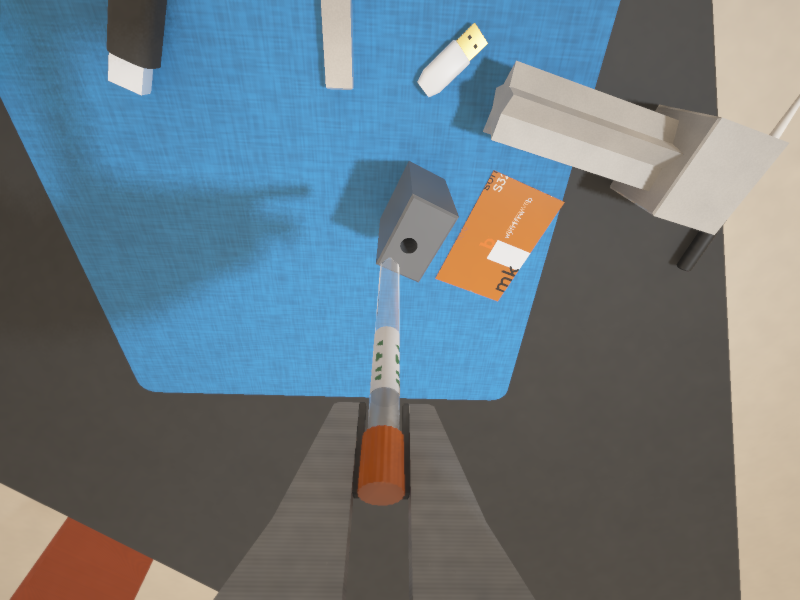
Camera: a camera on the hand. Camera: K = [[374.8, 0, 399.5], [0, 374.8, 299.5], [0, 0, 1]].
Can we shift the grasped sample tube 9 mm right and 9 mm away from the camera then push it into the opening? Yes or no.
No. Swing the grasped sample tube's tail end 2° towards the camera, pivoting on its leading end. Then make that move, and guide it straight in.
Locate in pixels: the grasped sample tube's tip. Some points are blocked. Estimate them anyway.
[390, 259]
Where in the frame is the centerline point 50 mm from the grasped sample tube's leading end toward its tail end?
[387, 335]
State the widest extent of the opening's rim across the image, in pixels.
17 px
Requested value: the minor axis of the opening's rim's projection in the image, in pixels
16 px
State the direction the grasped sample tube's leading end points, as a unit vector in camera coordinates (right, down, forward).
[0.00, -0.58, 0.81]
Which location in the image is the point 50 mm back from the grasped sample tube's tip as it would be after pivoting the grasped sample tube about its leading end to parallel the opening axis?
[387, 331]
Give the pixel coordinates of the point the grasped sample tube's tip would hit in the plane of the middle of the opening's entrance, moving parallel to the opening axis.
[390, 229]
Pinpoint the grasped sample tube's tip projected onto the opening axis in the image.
[410, 277]
